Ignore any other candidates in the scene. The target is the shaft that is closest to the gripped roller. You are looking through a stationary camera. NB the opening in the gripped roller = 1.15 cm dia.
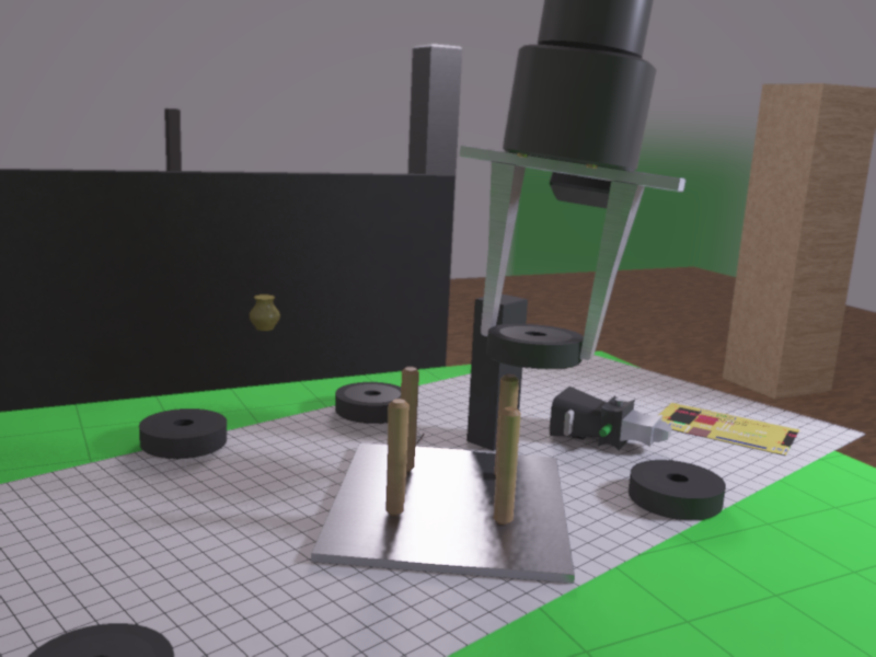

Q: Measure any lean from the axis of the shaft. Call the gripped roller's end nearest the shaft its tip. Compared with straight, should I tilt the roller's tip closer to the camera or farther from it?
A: Farther from the camera.

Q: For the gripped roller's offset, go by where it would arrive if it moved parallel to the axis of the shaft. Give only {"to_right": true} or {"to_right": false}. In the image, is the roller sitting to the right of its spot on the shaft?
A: {"to_right": true}

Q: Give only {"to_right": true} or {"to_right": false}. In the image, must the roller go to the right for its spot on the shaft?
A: {"to_right": false}

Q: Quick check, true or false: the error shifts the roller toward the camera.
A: True
